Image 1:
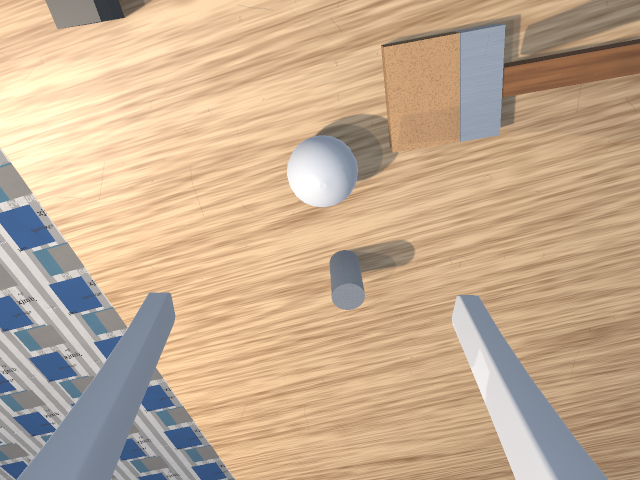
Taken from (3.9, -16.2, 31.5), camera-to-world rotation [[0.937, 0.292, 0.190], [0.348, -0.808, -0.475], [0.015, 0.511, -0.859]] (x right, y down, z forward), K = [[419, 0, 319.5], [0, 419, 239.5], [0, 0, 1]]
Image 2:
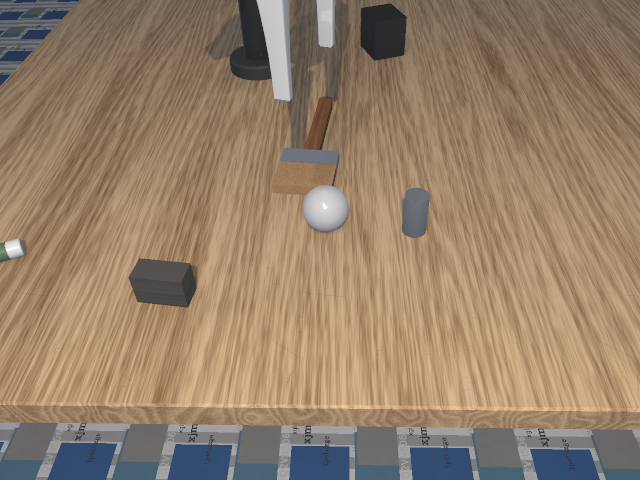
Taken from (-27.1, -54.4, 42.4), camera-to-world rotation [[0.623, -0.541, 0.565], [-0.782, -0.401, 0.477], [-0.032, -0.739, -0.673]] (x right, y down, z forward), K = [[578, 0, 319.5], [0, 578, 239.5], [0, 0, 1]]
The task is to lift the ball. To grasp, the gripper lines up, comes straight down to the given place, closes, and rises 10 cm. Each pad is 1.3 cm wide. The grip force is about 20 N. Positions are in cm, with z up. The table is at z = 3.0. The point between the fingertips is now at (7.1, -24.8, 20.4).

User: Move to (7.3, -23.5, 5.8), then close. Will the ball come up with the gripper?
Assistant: No

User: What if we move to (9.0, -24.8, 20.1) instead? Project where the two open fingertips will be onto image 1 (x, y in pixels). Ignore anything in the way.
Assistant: (227, 314) and (496, 316)

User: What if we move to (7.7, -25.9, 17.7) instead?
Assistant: (201, 286) and (434, 288)

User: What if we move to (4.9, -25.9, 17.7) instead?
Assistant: (130, 265) and (371, 267)

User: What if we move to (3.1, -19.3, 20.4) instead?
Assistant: (56, 105) and (426, 112)

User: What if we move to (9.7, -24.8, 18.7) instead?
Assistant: (252, 293) and (498, 295)

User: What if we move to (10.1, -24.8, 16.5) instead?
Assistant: (267, 265) and (487, 267)

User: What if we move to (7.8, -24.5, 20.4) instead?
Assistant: (196, 302) and (477, 304)

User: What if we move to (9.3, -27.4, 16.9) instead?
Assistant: (233, 308) and (446, 310)
